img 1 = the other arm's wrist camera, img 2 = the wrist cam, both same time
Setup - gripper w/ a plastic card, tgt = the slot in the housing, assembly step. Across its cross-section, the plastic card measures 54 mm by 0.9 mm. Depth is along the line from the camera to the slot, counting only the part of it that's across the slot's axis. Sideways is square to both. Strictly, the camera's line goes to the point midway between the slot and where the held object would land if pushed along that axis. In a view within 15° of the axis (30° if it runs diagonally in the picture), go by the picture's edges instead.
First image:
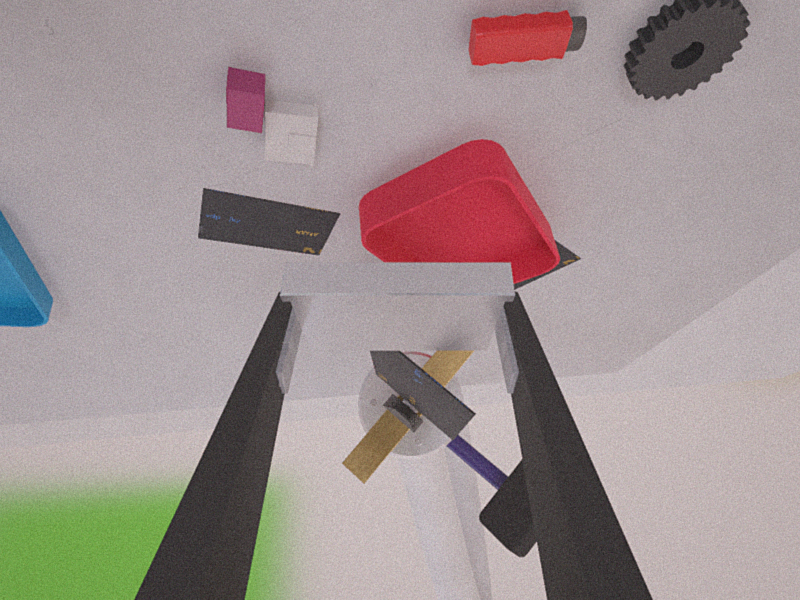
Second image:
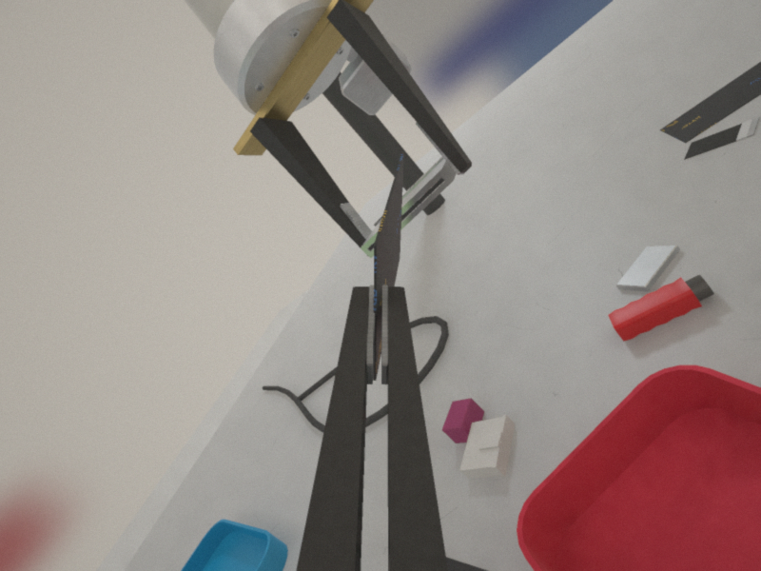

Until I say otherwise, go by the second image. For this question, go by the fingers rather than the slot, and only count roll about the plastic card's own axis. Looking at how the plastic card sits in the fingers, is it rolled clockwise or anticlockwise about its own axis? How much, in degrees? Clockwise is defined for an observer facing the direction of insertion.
0°
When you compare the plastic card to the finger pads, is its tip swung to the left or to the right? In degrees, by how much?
right, 7°
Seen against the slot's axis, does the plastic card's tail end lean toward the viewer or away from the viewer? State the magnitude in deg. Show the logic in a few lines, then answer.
Tip at [401, 208]
50 mm back along its center line: [388, 262]
If it were straight, that would be at [374, 250]
The difference has a component of 3.2 px away from the viewer
At about 2.31 px/mm, that's 3.2 / 2.31 = 1.4 mm
Its tail end leans asin(1.4 / 50) = 2° that way, so its tip points toward the viewer
Answer: away, 2°
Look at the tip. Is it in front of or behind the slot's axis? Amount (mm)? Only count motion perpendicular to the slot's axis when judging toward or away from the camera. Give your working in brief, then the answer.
The second image: tip at [401, 208], slot at [403, 216]
The first image: tip at [417, 366], slot at [398, 340]
Let g be the gap along the axis, d the offset away from the second image's camera, and s the offset to the right in the second image
s ≈ -3.3 mm
In the second image it looks -2.7 mm out along the axis: 0.39 g + 0.92 d + 0.02 s = -2.7
In the first image it looks 9.6 mm out along the axis: 0.43 g - 0.23 d - 0.87 s = 9.6
Solving: g = 11.5 mm, d = -7.7 mm
Answer: in front, 7.7 mm
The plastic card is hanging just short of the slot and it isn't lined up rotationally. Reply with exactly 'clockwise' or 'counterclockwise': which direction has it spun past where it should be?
counterclockwise
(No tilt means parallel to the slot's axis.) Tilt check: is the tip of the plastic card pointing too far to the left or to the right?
left
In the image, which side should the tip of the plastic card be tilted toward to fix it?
Right
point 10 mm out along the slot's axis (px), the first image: [399, 351]
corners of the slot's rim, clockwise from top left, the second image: [368, 248], [441, 178], [444, 181], [370, 250]
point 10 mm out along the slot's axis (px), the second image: [399, 223]
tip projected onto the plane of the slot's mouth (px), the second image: [405, 201]
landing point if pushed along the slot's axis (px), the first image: [417, 353]
